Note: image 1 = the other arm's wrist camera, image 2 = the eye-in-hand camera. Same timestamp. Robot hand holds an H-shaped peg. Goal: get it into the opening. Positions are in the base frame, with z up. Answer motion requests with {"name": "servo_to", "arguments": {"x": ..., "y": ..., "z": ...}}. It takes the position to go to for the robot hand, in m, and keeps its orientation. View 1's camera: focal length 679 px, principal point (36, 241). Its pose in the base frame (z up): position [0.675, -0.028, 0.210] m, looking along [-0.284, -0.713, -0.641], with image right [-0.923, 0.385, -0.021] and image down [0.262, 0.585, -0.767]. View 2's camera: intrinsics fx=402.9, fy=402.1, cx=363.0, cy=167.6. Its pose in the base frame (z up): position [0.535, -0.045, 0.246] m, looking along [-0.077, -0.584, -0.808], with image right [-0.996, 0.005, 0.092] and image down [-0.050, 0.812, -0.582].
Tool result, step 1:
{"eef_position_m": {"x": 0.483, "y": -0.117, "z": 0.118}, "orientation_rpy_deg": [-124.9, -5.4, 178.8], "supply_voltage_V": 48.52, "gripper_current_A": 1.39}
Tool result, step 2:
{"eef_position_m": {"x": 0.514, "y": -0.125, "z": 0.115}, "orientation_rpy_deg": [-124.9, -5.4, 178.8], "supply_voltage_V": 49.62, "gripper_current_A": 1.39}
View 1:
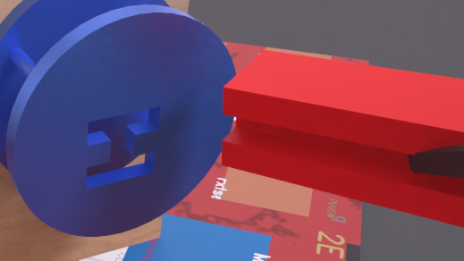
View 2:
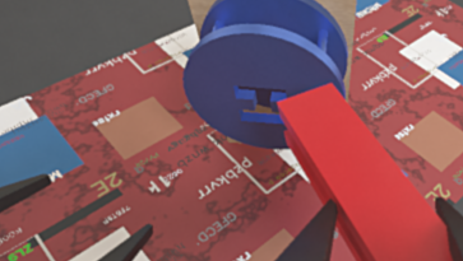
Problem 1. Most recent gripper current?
1.39 A

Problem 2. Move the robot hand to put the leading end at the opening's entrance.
{"name": "servo_to", "arguments": {"x": 0.541, "y": -0.149, "z": 0.094}}

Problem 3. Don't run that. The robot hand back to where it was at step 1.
{"name": "servo_to", "arguments": {"x": 0.483, "y": -0.117, "z": 0.118}}

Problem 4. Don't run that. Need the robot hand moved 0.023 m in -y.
{"name": "servo_to", "arguments": {"x": 0.514, "y": -0.148, "z": 0.115}}
